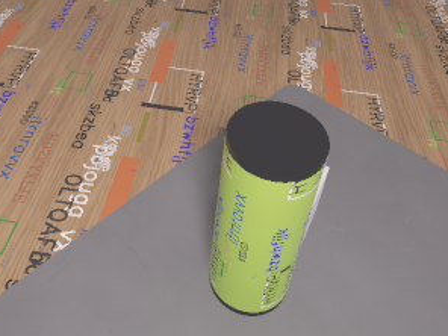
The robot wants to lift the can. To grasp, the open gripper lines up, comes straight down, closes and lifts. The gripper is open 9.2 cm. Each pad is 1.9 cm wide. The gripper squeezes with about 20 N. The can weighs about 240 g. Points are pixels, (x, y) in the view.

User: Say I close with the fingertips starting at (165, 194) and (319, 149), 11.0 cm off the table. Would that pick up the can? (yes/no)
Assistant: yes
